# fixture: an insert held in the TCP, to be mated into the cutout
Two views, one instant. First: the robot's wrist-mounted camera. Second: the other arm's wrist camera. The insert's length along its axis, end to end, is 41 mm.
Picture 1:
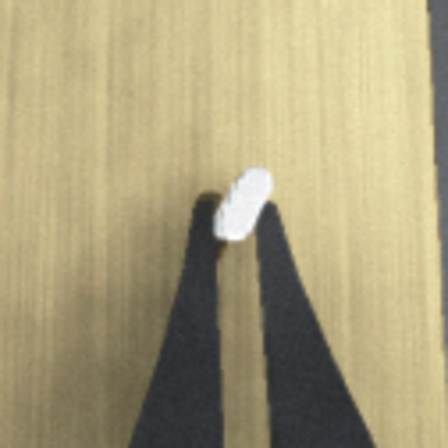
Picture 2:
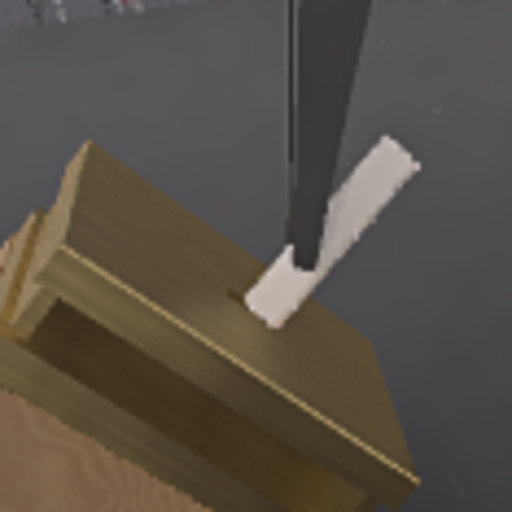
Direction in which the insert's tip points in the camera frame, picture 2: [-0.67, 0.73, 0.14]
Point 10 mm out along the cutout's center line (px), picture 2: [278, 265]
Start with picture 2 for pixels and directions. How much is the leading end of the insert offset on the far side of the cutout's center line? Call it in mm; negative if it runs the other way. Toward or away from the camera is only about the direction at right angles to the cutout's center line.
-3
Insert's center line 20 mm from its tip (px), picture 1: [238, 206]
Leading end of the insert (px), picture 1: [233, 209]
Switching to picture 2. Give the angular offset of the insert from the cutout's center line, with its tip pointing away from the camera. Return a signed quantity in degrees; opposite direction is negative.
-3
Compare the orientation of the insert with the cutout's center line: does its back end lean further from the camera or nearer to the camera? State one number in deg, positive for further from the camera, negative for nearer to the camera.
3
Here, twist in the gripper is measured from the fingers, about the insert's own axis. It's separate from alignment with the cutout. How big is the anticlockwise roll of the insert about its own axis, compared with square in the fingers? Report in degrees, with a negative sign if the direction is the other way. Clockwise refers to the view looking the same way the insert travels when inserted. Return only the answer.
-29
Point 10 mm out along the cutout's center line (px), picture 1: [214, 229]
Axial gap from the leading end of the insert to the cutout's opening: 1 mm
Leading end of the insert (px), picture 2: [260, 314]
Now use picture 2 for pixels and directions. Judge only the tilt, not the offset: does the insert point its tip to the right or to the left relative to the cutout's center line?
Left
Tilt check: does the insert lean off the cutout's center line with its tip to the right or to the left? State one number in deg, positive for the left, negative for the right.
2
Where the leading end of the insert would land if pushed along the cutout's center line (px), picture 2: [257, 318]
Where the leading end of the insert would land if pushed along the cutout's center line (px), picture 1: [232, 209]
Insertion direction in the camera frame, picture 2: [-0.65, 0.73, 0.20]
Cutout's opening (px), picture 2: [246, 305]
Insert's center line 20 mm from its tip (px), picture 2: [329, 235]
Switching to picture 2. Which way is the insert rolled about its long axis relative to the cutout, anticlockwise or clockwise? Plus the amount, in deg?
Clockwise, 29°
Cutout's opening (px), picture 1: [210, 226]
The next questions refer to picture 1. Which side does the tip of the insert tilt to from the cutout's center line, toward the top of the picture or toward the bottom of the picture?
Down
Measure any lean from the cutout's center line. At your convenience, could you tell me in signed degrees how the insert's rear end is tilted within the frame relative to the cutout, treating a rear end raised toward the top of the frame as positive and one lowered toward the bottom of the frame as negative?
+3°
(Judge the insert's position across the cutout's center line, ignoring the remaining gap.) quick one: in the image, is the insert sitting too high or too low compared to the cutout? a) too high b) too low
a
